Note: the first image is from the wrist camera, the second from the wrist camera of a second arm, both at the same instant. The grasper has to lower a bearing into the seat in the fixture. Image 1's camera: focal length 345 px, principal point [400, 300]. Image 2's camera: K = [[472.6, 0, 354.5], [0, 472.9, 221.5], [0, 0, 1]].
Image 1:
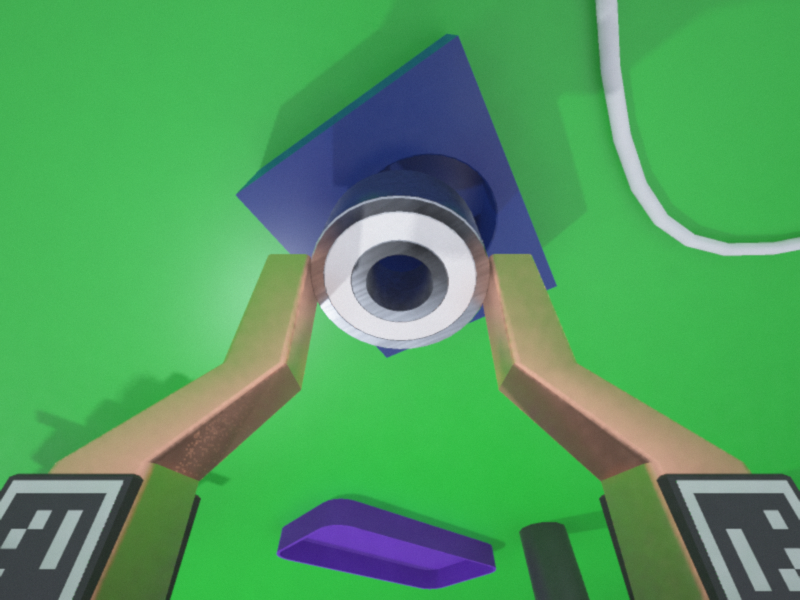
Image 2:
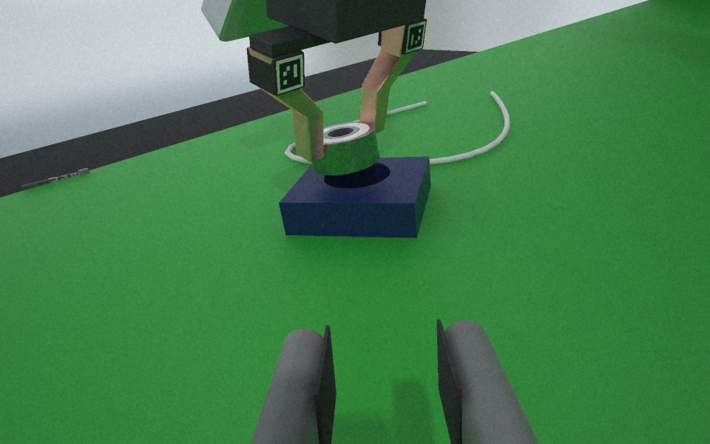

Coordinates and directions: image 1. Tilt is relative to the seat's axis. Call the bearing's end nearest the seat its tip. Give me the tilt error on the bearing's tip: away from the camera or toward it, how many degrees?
Away from the camera, 3°
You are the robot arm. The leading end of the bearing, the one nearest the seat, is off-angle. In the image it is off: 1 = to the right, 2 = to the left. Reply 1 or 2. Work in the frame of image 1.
1
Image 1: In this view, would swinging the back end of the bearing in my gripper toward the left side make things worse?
Yes
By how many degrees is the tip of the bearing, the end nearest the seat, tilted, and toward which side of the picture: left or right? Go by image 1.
2° to the right
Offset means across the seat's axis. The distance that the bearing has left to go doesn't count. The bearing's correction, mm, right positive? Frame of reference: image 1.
7 mm
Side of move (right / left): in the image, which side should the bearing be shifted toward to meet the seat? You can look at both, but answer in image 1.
Right
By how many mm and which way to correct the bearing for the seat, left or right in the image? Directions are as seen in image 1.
7 mm right
